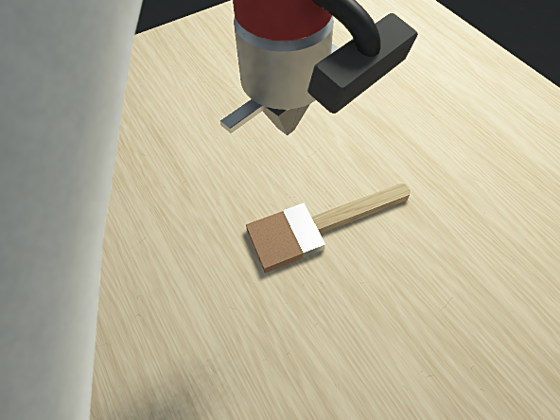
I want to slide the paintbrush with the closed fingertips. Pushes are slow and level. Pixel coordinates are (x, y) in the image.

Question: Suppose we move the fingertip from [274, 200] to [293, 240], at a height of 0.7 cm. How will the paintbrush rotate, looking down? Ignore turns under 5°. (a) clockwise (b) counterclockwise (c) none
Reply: b
